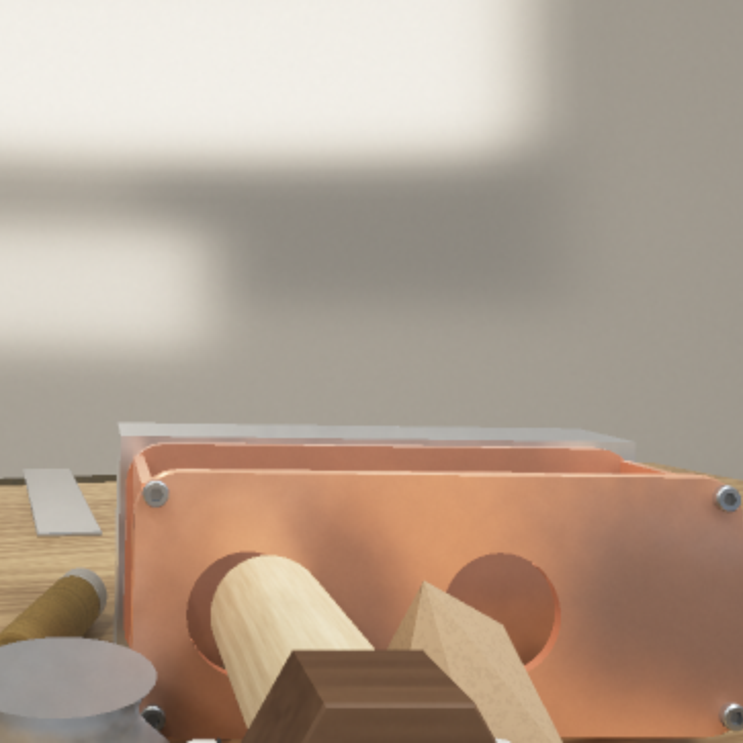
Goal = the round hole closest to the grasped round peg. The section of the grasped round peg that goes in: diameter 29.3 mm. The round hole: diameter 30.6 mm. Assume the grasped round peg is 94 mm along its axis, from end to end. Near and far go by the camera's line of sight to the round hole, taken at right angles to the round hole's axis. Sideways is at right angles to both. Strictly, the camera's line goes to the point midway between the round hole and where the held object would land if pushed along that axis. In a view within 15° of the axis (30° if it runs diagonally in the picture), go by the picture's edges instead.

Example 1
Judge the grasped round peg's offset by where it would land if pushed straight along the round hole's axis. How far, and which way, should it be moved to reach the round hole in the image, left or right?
5 mm left
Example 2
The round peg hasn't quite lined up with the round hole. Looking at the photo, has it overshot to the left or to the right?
It has overshot to the right.
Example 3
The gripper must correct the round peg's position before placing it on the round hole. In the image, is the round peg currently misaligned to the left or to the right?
To the right
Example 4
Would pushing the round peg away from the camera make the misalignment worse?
Yes
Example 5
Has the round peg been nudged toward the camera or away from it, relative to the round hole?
Away from it
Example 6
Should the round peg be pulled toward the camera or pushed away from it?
pulled
